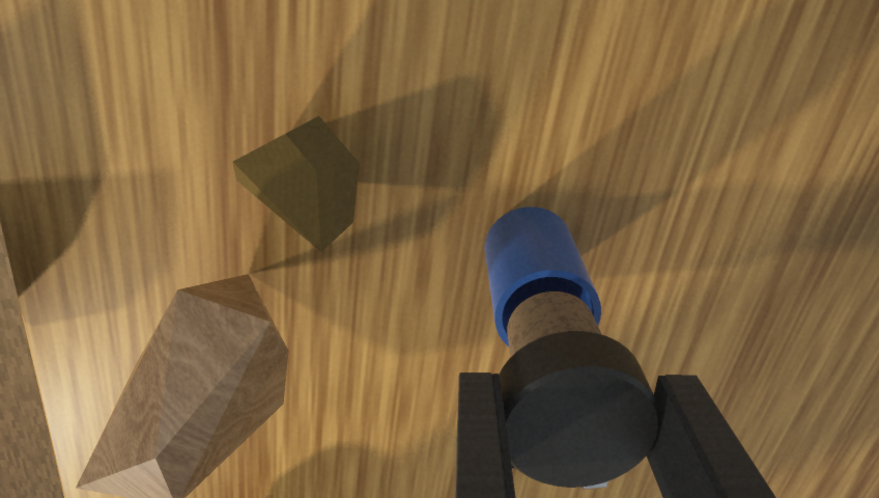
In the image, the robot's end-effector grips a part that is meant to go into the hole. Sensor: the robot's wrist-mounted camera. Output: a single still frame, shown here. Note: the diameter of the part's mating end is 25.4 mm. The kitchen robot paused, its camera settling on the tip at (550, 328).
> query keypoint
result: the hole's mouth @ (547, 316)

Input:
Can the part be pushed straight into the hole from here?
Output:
Yes. It's lined up and straight, so push it straight in.

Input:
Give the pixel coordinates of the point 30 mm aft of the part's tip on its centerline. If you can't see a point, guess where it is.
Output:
(571, 402)

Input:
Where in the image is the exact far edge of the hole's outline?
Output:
(557, 351)

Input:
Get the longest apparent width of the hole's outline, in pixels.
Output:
92 px

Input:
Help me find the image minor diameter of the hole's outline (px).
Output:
75 px

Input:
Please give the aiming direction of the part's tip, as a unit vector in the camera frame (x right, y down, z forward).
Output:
[0.00, -0.46, 0.89]

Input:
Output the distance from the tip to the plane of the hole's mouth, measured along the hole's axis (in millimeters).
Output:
5.9 mm

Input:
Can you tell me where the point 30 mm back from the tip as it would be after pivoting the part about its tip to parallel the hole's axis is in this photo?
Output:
(571, 403)

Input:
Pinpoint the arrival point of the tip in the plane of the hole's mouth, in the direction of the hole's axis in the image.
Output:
(547, 316)

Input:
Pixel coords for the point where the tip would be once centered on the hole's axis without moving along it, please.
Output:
(551, 328)

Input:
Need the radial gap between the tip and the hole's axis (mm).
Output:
0.2 mm
